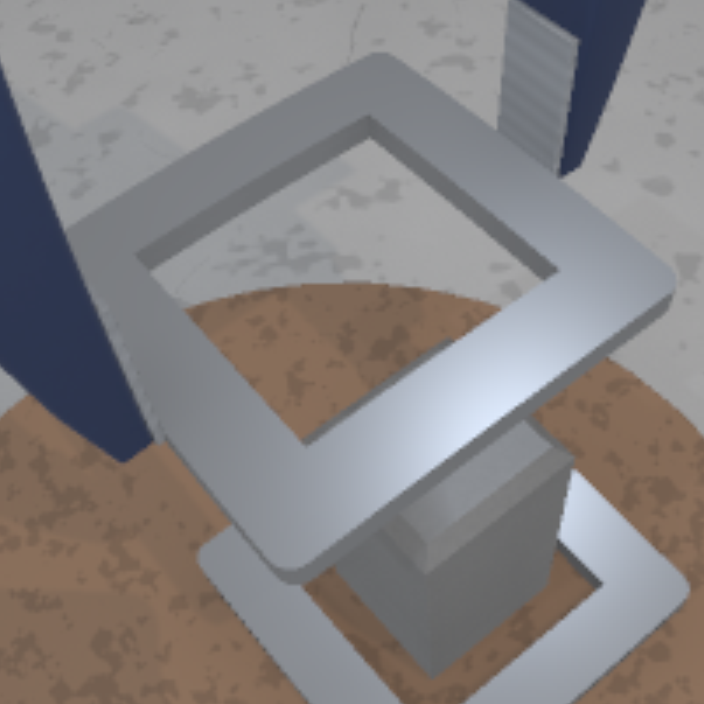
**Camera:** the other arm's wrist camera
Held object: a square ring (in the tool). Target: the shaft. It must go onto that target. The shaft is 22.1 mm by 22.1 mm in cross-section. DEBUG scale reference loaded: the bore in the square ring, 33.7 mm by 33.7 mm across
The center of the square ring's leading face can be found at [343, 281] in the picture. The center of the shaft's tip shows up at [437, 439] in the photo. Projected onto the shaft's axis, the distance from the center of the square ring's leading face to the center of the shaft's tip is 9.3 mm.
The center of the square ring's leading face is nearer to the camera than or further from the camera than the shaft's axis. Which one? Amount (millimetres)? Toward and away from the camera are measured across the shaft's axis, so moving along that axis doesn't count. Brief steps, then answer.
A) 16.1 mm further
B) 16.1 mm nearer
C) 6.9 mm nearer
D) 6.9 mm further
Bottom at [343, 281], shaft at [437, 439]
Gap along the axis ≈ 9.3 mm
Pushed straight on, it lands at [350, 330]
Its miss has a component of 116.2 px further from the camera
Scale that way ≈ 7.21 px/mm
Offset = 116.2 / 7.21 = 16.1 mm
Final answer: A
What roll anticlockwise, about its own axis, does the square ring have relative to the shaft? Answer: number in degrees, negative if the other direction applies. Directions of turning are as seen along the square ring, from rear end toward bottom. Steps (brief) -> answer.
Across its bottom, its midline runs from [144, 416] to [518, 172]
Matched to the shaft, that would run from [144, 416] to [518, 172]
So it's rolled about 0°
Final answer: 0
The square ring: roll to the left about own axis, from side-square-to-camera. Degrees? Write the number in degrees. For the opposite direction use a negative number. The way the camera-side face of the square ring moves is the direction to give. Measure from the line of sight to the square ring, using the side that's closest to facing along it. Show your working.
Across its bottom, its midline runs from [144, 416] to [518, 172]
Square to the camera, that would run from [112, 321] to [575, 250]
So it's rolled about 31° to the right
Final answer: -31
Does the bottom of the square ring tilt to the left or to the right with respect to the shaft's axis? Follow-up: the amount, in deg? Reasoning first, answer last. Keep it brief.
Bottom at [343, 281]
10 mm back along its center line: [334, 221]
If it were straight, that would be at [335, 221]
The difference has a component of 0.4 px to the left
At about 9.62 px/mm, that's 0.4 / 9.62 = 0.0 mm
Its rear end leans asin(0.0 / 10) = 0° that way
Final answer: 0°
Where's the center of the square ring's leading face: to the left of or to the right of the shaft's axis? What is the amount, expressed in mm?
8.8 mm left
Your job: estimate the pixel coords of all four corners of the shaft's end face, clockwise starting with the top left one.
[324, 432], [446, 345], [552, 446], [427, 543]
